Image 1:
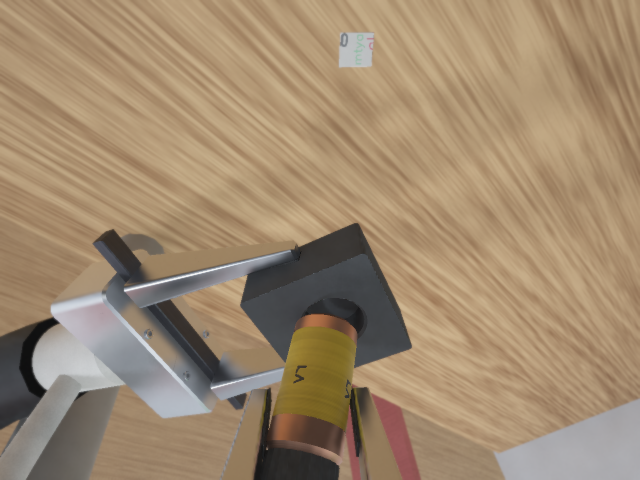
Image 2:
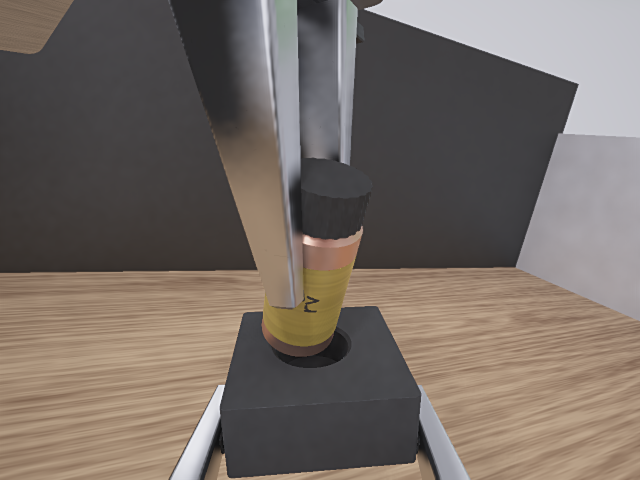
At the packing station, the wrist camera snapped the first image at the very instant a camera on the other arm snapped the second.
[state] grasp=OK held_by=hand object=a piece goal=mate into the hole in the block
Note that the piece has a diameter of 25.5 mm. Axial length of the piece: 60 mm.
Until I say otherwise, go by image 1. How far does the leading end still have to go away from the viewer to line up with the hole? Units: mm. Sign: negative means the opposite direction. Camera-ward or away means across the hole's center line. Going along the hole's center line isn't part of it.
4
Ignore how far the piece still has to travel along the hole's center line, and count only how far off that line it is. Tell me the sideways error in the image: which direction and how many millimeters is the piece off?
Left, 3 mm
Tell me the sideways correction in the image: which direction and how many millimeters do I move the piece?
Right, 3 mm
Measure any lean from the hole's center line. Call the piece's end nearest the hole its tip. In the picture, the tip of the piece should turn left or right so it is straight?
left
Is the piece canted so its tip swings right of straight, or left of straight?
Right
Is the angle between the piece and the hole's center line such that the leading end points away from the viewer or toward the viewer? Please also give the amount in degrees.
toward, 15 degrees
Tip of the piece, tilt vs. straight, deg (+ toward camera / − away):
15°
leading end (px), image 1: x=327, y=327
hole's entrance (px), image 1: x=333, y=323
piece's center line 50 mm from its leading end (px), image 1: x=300, y=467
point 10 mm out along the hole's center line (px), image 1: x=335, y=341
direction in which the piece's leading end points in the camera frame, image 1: [0.18, -0.72, 0.67]
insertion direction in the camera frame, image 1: [-0.03, -0.51, 0.86]
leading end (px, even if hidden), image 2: x=297, y=330
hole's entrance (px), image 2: x=311, y=342
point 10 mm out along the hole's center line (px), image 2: x=311, y=318
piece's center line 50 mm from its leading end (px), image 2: x=321, y=208
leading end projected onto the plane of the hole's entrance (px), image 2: x=297, y=345
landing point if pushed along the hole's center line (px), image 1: x=326, y=316
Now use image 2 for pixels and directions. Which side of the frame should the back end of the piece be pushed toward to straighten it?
Left
